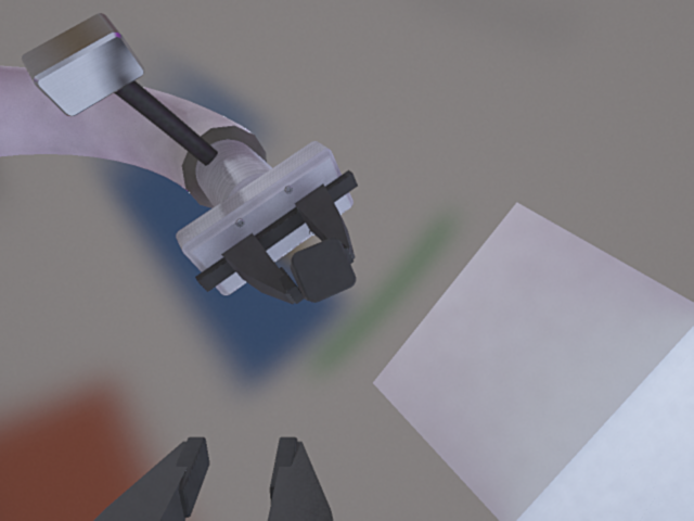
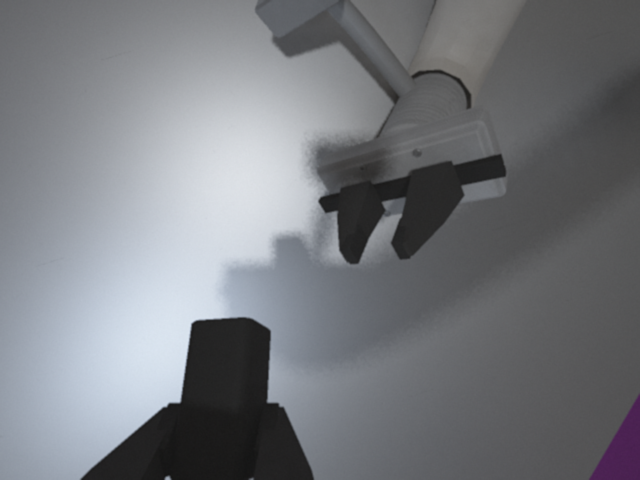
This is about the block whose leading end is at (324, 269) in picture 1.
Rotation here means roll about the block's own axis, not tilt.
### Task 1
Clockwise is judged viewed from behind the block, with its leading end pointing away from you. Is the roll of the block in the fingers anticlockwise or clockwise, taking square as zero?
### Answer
anticlockwise

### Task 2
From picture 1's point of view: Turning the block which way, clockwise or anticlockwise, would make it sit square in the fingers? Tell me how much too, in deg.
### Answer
13° anticlockwise

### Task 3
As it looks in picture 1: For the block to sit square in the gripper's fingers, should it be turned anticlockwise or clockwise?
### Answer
anticlockwise

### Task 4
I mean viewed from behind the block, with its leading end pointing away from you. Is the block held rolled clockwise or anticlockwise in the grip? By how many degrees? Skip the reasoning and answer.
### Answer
13° anticlockwise

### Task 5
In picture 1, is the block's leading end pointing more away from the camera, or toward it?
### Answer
toward
